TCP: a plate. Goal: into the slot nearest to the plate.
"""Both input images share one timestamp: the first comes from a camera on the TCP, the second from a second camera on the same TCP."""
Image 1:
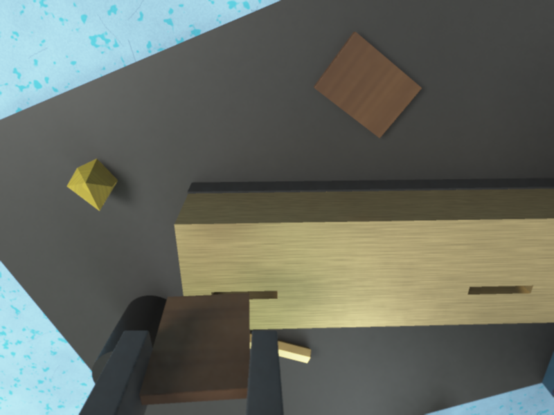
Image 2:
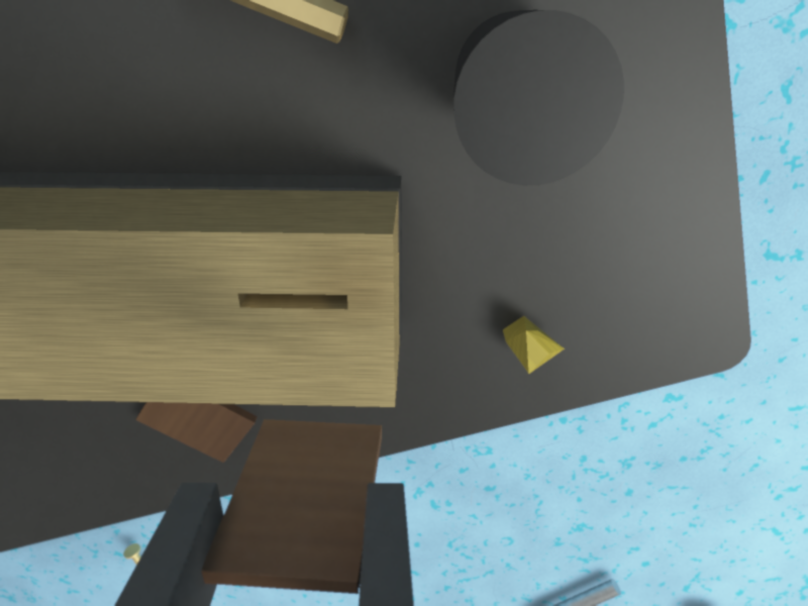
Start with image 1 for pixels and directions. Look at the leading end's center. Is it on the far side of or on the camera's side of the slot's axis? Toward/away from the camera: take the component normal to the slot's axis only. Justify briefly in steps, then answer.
Image 1: leading end at (209, 298), slot at (244, 295)
Image 2: leading end at (323, 427), slot at (293, 301)
Let g be the gap along the axis, d the offset away from image 1's camera, and s the offset to the right in image 1
s ≈ -13.0 mm
In image 1 it looks 1.8 mm out along the axis: 0.62 g + 0.78 d + 0.05 s = 1.8
In image 2 it looks 24.6 mm out along the axis: 0.54 g - 0.81 d + 0.22 s = 24.6
Solving: g = 25.3 mm, d = -17.0 mm
Answer: Camera's side

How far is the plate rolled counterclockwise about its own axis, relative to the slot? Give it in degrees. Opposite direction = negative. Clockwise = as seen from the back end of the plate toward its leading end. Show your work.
Across its leading end, its midline runs from (168, 300) to (249, 297)
Matched to the slot, that would run from (168, 300) to (249, 297)
So it's rolled about 0°
Answer: 0

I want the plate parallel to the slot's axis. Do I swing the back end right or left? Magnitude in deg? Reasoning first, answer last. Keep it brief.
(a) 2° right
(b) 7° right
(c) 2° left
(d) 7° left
Leading end at (209, 298)
30 mm back along its center line: (199, 370)
If it were straight, that would be at (194, 370)
The difference has a component of 4.5 px right
At about 3.75 px/mm, that's 4.5 / 3.75 = 1.2 mm
Its back end leans asin(1.2 / 30) = 2° that way, so its leading end points left
Answer: c
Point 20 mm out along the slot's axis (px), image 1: (242, 329)
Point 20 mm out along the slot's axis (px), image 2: (274, 346)
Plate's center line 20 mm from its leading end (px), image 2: (303, 497)
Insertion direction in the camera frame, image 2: [0.03, -0.51, 0.86]
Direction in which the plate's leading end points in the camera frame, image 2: [0.07, -0.51, 0.86]
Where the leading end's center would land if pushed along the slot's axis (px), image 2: (337, 361)
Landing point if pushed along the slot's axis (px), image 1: (217, 258)

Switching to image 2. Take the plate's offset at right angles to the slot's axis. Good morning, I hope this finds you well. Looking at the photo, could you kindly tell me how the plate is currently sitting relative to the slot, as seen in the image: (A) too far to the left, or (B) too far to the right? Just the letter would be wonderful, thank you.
B

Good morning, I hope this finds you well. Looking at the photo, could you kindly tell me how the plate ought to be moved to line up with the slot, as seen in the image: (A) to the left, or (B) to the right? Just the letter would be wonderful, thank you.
A
